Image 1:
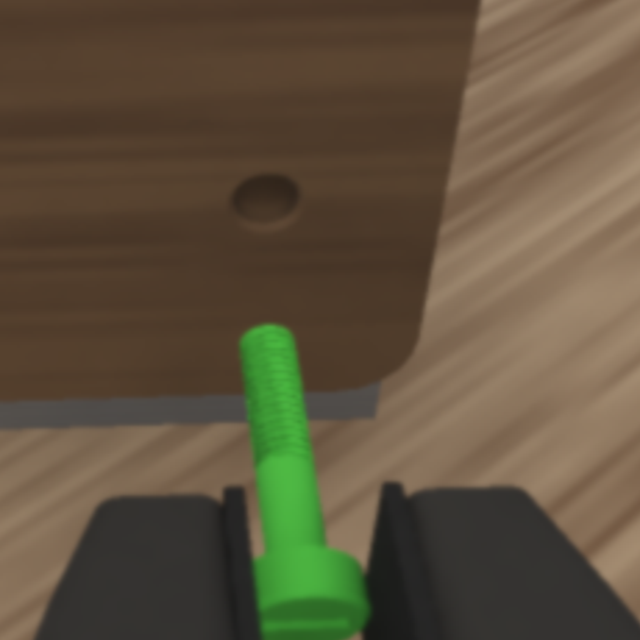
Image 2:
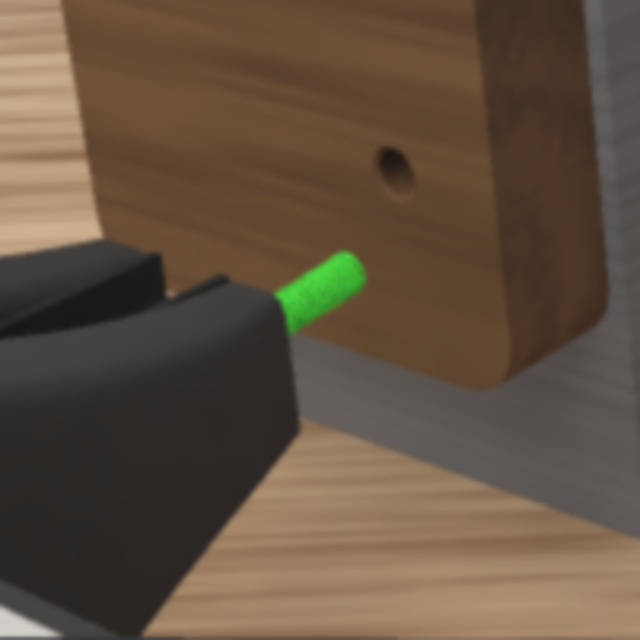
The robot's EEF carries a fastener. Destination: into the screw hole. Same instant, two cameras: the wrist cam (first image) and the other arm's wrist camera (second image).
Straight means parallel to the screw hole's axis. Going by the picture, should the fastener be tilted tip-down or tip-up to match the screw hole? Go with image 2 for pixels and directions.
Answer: tip-down
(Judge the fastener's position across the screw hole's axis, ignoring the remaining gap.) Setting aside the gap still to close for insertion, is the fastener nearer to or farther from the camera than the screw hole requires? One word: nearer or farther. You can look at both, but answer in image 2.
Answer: farther
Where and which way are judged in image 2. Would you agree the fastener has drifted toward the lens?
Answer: No
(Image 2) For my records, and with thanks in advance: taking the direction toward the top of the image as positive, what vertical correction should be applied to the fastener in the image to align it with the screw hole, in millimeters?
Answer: +6 mm
